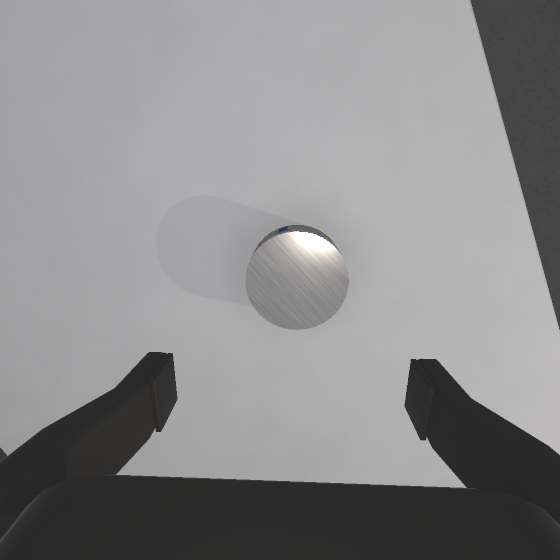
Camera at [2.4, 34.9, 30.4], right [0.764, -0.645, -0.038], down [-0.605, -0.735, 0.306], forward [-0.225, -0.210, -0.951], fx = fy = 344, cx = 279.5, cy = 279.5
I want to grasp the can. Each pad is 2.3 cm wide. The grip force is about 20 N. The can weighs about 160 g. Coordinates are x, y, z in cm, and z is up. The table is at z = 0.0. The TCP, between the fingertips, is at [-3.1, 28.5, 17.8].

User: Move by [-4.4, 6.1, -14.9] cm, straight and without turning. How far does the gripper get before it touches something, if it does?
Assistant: About 16.1 cm

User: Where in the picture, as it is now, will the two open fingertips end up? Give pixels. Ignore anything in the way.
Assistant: [145, 253] and [263, 254]

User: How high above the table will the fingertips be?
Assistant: 2.9 cm

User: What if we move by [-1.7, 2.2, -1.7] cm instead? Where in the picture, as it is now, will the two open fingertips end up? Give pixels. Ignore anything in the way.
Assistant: [128, 344] and [336, 349]

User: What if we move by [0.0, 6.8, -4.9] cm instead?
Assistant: [113, 234] and [301, 237]

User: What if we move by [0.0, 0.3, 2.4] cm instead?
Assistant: [147, 408] and [423, 416]

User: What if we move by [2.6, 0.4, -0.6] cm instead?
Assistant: [215, 328] and [449, 334]

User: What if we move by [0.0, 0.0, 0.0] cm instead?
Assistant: [176, 376] and [407, 382]

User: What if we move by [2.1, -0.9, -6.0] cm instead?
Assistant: [244, 309] and [413, 312]

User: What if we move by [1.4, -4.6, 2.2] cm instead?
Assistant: [265, 469] and [524, 479]
